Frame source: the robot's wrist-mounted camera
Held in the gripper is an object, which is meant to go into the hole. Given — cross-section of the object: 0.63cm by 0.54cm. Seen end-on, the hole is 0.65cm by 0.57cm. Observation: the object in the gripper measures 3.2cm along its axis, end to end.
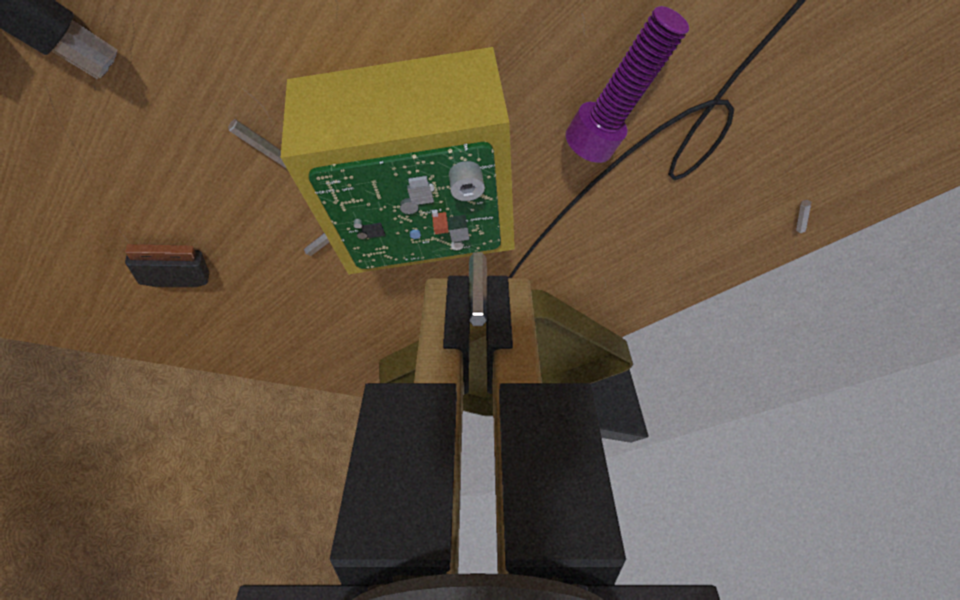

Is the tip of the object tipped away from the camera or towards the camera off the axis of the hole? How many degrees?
away, 19°

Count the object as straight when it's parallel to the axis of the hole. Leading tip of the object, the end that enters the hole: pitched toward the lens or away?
Away

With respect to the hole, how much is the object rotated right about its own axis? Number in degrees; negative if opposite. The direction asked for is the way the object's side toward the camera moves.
6

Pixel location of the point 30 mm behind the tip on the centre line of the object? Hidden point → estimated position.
(477, 314)

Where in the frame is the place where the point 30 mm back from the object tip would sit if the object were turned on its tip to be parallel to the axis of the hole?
(488, 331)

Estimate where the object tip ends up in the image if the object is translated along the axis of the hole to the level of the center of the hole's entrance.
(468, 193)

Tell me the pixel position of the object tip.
(477, 257)

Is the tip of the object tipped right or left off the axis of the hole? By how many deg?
right, 5°

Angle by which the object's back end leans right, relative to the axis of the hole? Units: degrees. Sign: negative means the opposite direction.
-5

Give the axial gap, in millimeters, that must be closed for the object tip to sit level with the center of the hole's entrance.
30 mm

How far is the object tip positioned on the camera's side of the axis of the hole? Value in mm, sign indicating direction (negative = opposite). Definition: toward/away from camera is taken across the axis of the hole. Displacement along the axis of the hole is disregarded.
-2

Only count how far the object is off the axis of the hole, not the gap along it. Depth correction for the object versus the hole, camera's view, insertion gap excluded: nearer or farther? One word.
nearer

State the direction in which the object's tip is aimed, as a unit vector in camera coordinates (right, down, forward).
[0.00, -0.67, 0.74]

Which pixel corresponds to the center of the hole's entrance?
(467, 189)
